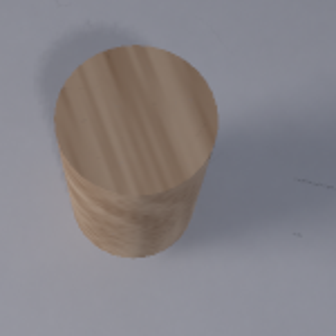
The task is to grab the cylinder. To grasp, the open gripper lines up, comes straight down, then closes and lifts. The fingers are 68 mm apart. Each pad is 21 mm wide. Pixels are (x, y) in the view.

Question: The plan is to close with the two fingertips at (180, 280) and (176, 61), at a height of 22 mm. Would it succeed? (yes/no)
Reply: yes
